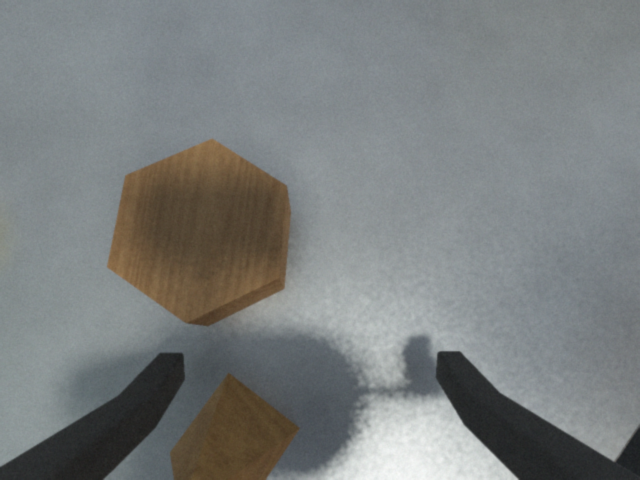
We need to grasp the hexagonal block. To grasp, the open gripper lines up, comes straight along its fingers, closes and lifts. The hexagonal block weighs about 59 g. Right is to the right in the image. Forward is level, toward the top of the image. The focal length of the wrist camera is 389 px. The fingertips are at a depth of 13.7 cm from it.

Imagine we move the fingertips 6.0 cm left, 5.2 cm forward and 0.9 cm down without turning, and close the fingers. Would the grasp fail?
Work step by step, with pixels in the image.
Open fingertips: [53, 230] and [273, 231]
Their height above the table: 1.4 cm
Way in: a finger hits the hexagonal block at [281, 254].
Answer: Yes
